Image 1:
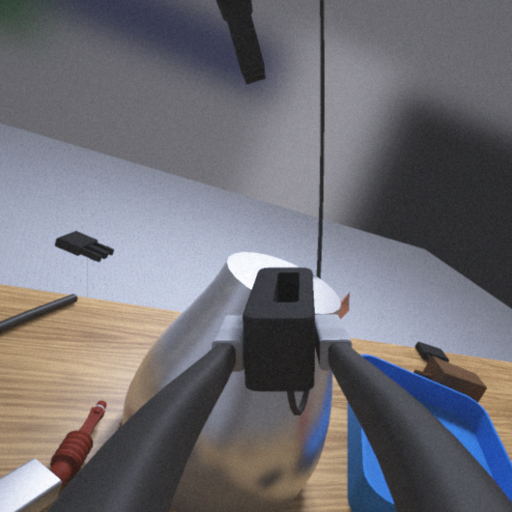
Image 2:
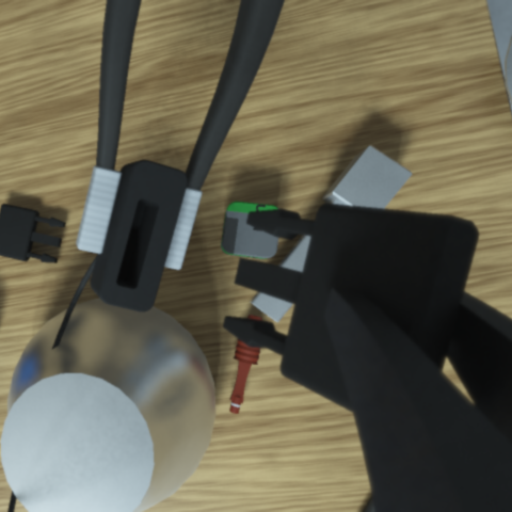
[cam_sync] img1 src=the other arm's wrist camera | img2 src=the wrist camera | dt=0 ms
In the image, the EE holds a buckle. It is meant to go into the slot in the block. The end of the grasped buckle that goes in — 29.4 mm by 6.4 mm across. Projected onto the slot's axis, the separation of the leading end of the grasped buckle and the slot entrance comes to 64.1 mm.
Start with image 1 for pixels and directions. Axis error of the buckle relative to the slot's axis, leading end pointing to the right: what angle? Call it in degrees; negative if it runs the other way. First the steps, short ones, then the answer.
Leading end at (254, 75)
10 mm back along its center line: (244, 39)
If it were straight, that would be at (253, 37)
The difference has a component of 9.0 px to the left
At about 3.56 px/mm, that's 9.0 / 3.56 = 2.5 mm
Its tail end leans asin(2.5 / 10) = 14° that way, so its leading end points to the right
=> 14
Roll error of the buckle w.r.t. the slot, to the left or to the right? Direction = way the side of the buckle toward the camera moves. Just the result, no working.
right
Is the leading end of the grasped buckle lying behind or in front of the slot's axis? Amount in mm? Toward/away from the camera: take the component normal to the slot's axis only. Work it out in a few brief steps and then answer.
Image 1: leading end at (254, 75), slot at (287, 285)
Image 2: leading end at (246, 271), slot at (137, 244)
Let g be the gap along the axis, d the offset away from image 1's camera, and s the offset to the right in image 1
s ≈ -9.0 mm
In image 1 it looks 60.3 mm out along the axis: 0.95 g + 0.31 d + 0.01 s = 60.3
In image 2 it looks -3.1 mm across the axis (down is positive): 0.98 d + 0.18 s = -3.1
Solving: g = 64.1 mm, d = -1.5 mm
=> 1.5 mm in front
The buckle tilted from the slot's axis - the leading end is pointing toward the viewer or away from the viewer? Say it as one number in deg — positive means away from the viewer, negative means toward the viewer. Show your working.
If it were straight, the buckle would be seen about 97° from end-on
It's seen about 98° from end-on
Its tail end leans 98 - 97 = 1° away from the viewer, so its leading end points toward the viewer
=> -1
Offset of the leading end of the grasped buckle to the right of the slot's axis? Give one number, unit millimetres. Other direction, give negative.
-9.0
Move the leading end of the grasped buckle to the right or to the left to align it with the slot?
right
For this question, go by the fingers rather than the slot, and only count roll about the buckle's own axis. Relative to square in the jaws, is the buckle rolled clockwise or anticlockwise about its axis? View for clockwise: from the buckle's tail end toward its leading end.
clockwise
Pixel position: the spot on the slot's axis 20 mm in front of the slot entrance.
(287, 225)
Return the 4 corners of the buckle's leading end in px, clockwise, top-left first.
(240, 72), (264, 65), (265, 79), (246, 84)
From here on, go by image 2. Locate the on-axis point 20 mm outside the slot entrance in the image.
(153, 250)
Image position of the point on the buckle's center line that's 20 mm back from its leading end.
(317, 293)
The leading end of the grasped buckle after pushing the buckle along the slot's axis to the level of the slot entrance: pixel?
(163, 244)
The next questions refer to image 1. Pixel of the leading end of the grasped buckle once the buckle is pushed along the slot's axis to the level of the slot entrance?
(259, 287)
